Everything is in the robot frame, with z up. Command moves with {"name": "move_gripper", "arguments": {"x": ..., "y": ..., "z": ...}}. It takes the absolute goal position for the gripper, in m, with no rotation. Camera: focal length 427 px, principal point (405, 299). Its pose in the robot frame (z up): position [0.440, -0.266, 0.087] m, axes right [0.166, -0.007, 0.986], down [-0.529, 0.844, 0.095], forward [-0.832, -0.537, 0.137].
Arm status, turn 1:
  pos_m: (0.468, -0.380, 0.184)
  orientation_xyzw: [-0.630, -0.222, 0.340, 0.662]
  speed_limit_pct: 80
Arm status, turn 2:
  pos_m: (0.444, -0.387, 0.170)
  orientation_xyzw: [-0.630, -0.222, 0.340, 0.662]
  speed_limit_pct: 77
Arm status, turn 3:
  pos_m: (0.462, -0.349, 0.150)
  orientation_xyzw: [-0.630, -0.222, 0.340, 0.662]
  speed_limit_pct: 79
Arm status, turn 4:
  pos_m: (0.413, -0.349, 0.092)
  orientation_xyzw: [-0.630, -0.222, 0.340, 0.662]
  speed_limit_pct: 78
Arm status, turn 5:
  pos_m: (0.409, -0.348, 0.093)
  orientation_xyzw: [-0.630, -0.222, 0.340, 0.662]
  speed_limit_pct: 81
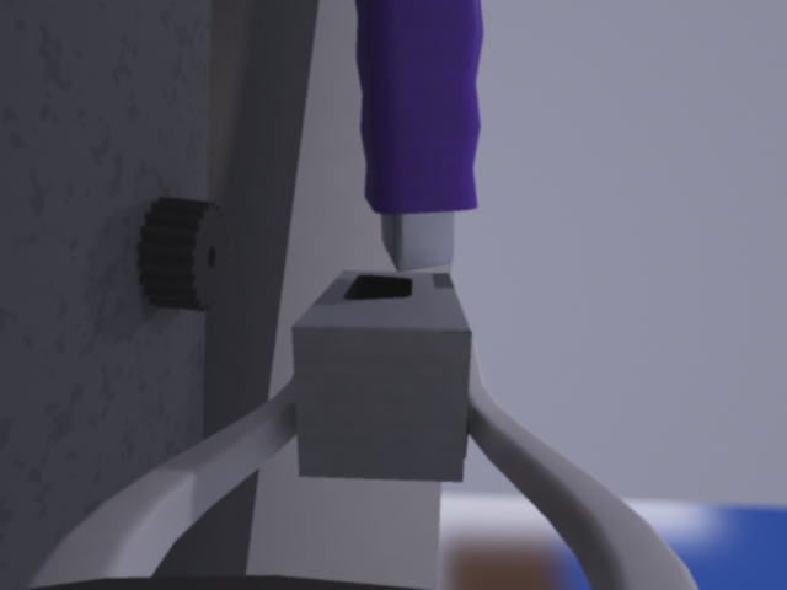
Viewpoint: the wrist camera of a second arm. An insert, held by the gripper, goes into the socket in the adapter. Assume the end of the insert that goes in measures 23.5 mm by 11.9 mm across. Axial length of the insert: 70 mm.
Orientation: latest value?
[-0.630, -0.222, 0.340, 0.662]

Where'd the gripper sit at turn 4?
(0.413, -0.349, 0.092)
